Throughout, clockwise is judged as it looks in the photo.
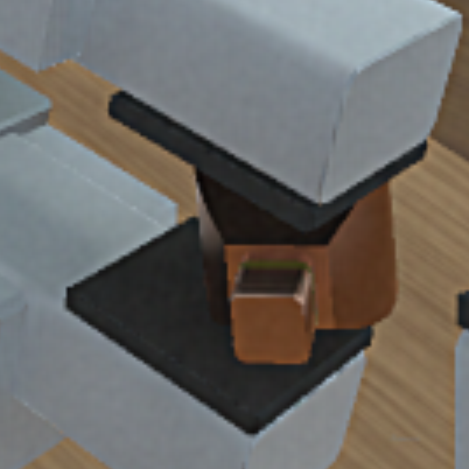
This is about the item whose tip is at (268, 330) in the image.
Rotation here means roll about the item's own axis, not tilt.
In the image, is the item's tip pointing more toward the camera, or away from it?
toward
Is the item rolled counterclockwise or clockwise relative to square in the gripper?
counterclockwise
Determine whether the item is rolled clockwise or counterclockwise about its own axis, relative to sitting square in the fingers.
counterclockwise
